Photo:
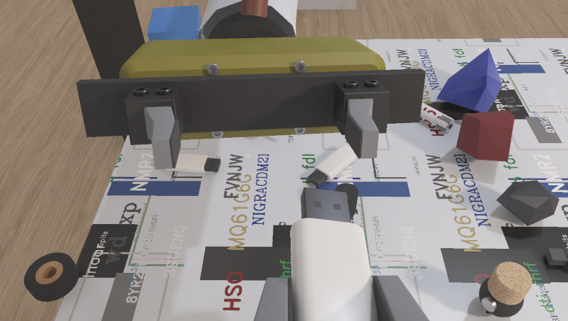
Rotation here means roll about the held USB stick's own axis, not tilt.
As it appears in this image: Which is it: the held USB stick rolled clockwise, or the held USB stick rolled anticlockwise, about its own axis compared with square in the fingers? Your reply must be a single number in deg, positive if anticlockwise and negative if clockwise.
-12.5
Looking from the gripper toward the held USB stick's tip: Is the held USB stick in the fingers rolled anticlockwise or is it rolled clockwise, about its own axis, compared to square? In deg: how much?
Clockwise, 12.5 degrees
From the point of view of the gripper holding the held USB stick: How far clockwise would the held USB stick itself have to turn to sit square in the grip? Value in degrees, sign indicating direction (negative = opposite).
-12.5
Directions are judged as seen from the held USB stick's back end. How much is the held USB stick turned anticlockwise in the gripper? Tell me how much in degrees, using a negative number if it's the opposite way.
-12.5
